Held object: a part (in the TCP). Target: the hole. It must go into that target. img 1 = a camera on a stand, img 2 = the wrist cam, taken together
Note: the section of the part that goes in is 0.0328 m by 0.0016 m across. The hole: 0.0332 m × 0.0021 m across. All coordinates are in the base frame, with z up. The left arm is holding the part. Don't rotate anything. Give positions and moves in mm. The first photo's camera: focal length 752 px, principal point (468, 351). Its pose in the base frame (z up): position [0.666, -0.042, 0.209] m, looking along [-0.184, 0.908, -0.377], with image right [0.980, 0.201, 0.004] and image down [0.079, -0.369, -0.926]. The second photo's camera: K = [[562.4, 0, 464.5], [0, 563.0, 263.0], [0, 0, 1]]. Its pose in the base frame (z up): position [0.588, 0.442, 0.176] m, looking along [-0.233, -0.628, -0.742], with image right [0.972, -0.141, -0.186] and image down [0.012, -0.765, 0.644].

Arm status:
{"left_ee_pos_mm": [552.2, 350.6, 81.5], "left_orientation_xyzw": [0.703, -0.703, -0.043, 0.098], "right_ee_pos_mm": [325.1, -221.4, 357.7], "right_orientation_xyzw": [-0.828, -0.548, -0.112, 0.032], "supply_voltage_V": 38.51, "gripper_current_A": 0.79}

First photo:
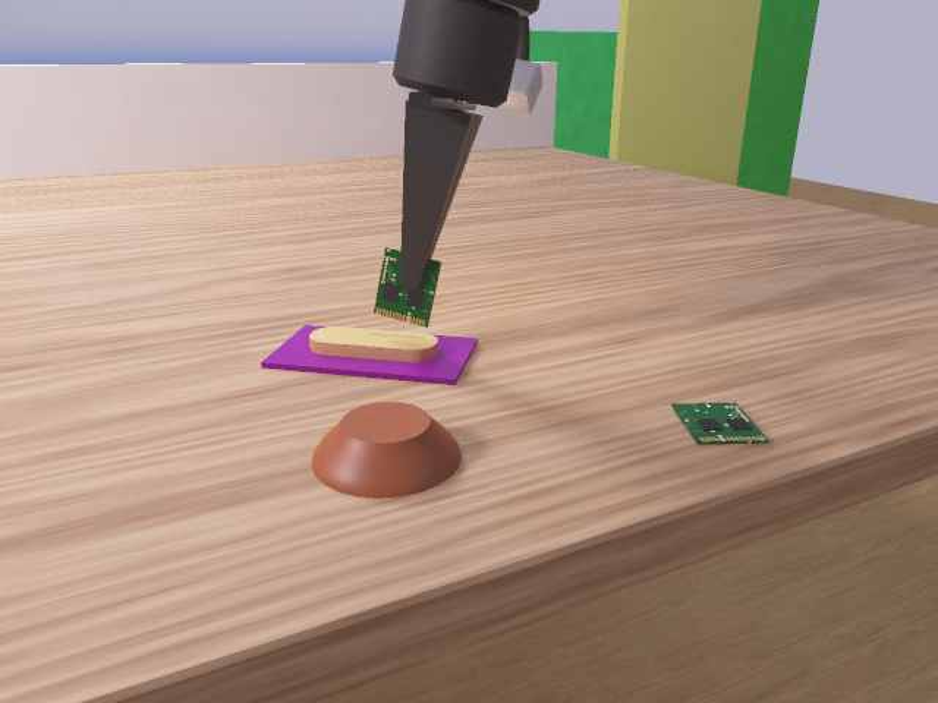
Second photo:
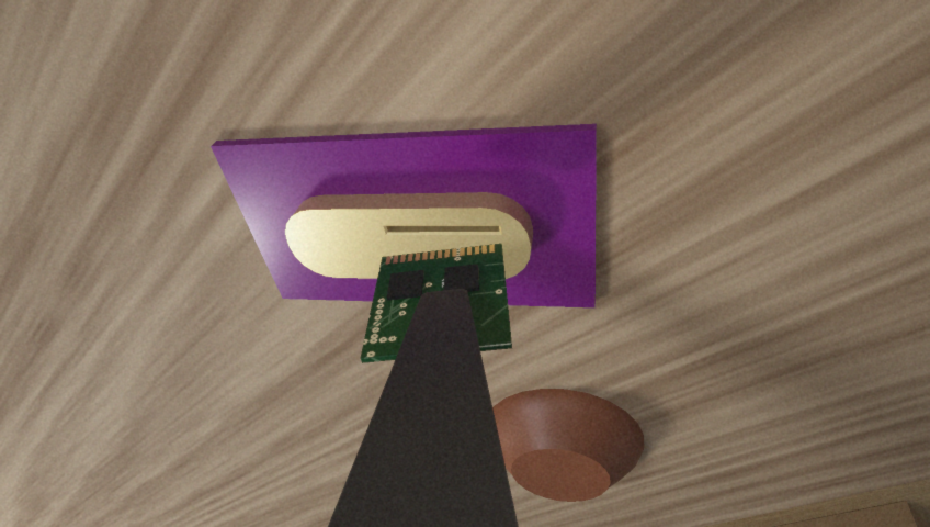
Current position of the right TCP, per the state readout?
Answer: [325.1, -221.4, 357.7]

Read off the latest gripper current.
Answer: 0.79 A

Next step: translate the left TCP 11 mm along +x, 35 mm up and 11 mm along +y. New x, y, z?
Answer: [563.2, 361.6, 116.5]

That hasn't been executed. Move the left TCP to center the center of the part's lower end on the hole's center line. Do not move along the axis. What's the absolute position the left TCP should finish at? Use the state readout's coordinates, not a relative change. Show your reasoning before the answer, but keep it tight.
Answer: Now at [552.2, 350.6, 81.5]
Move by [-2.4, -0.1, 0.0]
x: 552.2 - 2.4 = 549.8
y: 350.6 - 0.1 = 350.5
z: 81.5 + 0.0 = 81.5
=> [549.8, 350.5, 81.5]
